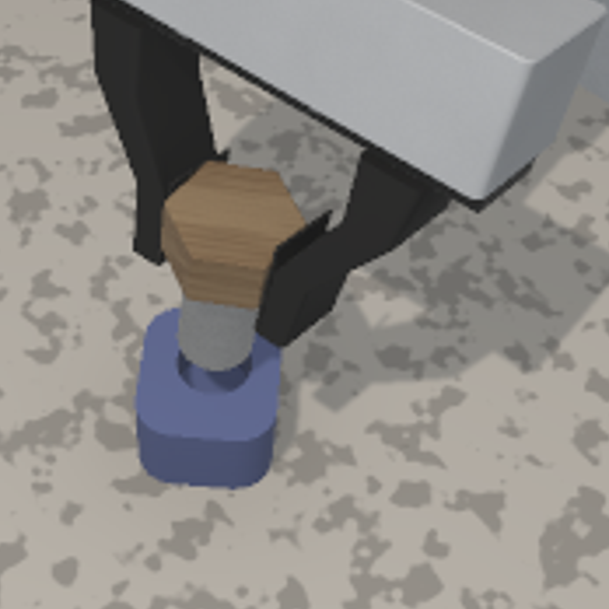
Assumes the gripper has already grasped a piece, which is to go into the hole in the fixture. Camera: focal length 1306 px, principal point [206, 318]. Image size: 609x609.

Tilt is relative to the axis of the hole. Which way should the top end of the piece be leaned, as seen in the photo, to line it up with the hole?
Left
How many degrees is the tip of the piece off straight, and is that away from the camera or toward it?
3°, away from the camera
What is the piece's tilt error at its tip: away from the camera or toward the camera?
The tip is off by 3° away from the camera.
